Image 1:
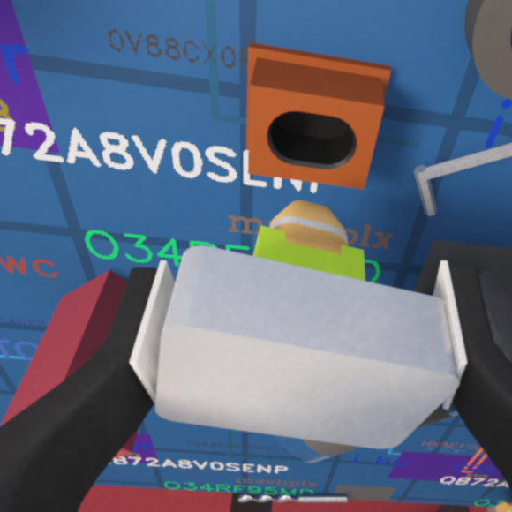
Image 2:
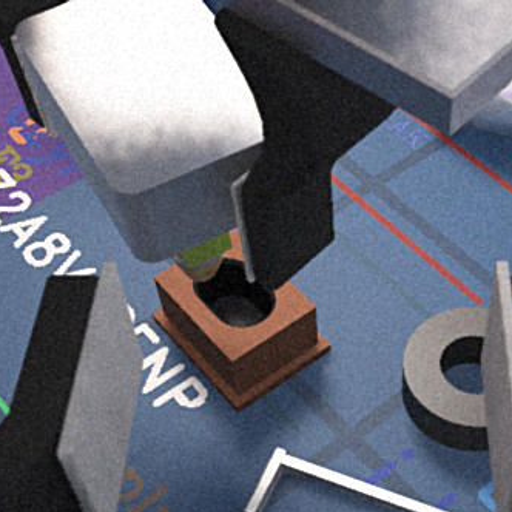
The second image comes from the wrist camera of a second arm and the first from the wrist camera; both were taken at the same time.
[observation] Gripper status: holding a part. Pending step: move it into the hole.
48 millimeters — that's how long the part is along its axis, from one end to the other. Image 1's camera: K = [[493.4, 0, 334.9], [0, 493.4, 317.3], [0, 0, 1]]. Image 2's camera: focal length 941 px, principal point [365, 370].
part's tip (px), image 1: [309, 213]
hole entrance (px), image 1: [312, 141]
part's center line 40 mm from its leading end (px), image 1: [302, 361]
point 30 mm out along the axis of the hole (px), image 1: [306, 224]
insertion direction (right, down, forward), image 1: [0.00, -0.77, 0.64]
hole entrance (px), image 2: [234, 291]
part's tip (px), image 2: [196, 262]
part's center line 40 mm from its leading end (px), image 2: [157, 109]
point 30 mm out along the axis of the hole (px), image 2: [217, 194]
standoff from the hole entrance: 16.7 mm
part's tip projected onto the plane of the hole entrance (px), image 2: [207, 312]
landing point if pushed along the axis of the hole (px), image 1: [312, 170]
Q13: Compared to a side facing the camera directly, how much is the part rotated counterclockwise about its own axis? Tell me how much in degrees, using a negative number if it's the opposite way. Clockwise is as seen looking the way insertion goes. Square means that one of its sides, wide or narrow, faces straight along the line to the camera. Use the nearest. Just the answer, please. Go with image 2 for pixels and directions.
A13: 15.1
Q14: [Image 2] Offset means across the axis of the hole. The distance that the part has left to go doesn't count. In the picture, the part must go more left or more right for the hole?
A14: More right
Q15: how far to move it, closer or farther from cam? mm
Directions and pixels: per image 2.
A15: farther, 4.5 mm
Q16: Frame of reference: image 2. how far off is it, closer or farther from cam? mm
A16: closer, 4.5 mm
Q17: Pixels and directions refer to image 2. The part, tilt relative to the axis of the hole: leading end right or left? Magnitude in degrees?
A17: right, 1.1°
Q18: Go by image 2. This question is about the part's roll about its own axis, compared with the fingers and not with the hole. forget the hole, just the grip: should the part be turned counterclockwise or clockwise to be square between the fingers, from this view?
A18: counterclockwise
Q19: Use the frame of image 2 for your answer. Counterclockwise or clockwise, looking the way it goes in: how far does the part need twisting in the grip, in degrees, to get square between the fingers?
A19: counterclockwise, 17.9 degrees
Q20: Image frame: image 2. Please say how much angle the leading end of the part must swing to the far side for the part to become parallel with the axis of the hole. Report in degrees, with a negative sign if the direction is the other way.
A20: -1.1
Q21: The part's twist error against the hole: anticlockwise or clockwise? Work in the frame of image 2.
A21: The twist error is clockwise.
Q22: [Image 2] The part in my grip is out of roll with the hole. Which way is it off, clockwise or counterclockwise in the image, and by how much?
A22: Clockwise, by 8.9°.
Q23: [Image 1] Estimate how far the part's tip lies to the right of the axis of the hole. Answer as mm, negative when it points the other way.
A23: 0.5
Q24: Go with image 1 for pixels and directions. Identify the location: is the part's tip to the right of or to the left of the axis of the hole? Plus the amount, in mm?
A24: right, 0.5 mm
